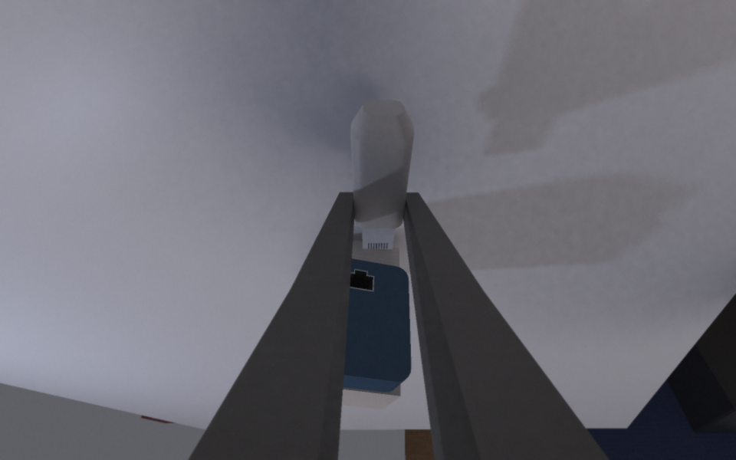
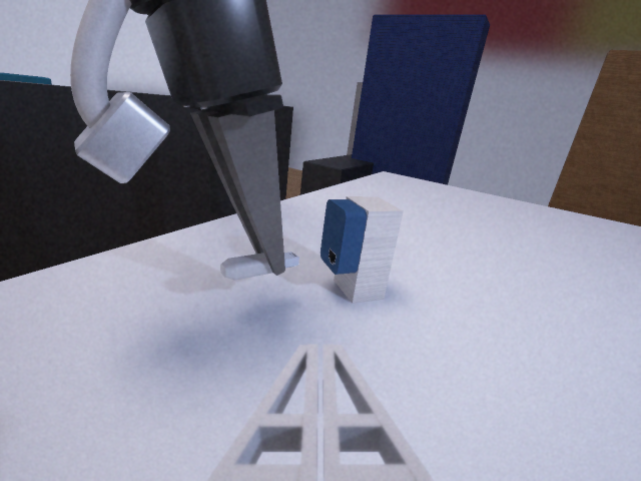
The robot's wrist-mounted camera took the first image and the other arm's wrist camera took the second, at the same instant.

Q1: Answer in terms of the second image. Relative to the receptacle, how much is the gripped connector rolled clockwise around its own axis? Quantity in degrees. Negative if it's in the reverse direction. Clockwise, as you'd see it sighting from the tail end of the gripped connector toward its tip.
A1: -2.9

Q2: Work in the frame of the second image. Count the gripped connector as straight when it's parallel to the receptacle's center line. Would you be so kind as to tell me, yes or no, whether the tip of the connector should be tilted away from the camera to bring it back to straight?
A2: No

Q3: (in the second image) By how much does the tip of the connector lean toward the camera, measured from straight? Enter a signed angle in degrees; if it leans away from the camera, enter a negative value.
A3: -11.3°

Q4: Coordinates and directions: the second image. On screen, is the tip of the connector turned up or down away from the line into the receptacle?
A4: up

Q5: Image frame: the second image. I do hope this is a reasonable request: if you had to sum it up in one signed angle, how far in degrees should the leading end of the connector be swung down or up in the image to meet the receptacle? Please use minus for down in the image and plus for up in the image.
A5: -5.3°
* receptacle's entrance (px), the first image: (360, 281)
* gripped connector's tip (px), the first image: (377, 242)
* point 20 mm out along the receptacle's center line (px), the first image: (369, 257)
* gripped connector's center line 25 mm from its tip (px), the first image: (379, 196)
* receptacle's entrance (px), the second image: (332, 256)
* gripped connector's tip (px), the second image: (295, 258)
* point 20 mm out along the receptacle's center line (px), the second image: (308, 257)
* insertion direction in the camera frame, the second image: [0.92, -0.04, 0.38]
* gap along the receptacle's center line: 30.9 mm
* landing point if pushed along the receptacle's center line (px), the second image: (331, 255)
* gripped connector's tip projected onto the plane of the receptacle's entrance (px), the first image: (361, 281)
